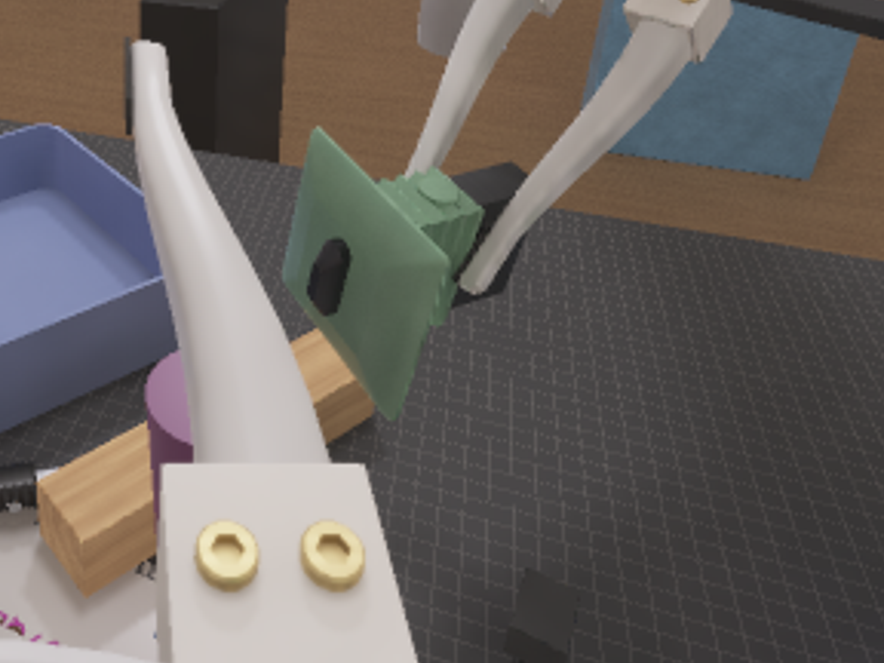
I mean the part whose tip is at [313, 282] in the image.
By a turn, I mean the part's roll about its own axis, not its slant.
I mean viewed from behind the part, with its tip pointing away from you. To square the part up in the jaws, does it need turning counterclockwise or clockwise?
clockwise

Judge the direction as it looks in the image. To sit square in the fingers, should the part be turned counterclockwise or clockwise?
counterclockwise
